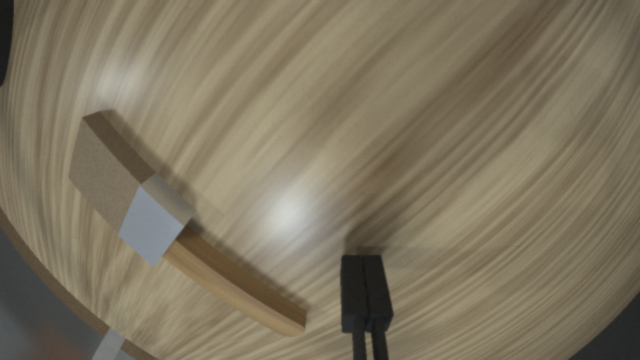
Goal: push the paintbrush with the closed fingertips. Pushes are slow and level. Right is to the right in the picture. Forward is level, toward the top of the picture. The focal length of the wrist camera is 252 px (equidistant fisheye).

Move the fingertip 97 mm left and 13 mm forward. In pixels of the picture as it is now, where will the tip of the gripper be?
(158, 229)

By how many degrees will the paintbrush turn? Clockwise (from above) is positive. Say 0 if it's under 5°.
0
